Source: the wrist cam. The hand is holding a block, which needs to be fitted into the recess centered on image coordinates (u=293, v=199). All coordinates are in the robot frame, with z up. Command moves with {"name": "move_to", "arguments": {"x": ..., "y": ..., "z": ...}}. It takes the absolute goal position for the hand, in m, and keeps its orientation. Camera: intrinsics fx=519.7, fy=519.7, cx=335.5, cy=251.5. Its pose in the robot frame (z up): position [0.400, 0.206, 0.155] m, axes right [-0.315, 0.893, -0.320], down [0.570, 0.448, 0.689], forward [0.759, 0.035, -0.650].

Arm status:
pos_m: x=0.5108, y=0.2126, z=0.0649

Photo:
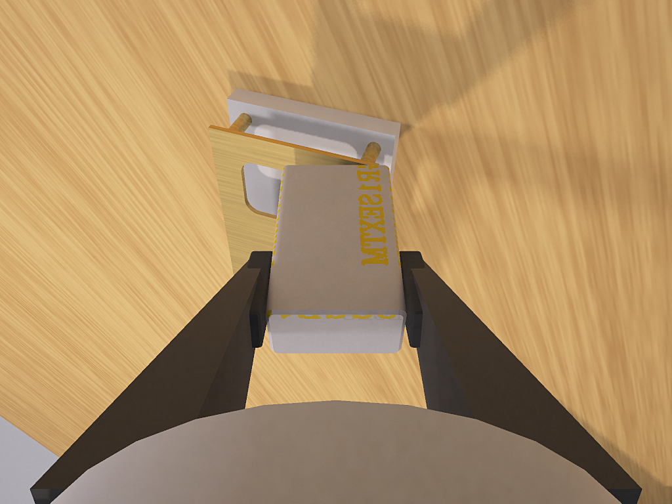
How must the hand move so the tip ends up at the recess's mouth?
{"name": "move_to", "arguments": {"x": 0.5331, "y": 0.2006, "z": 0.0576}}

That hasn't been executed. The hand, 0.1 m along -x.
{"name": "move_to", "arguments": {"x": 0.4108, "y": 0.2126, "z": 0.0649}}
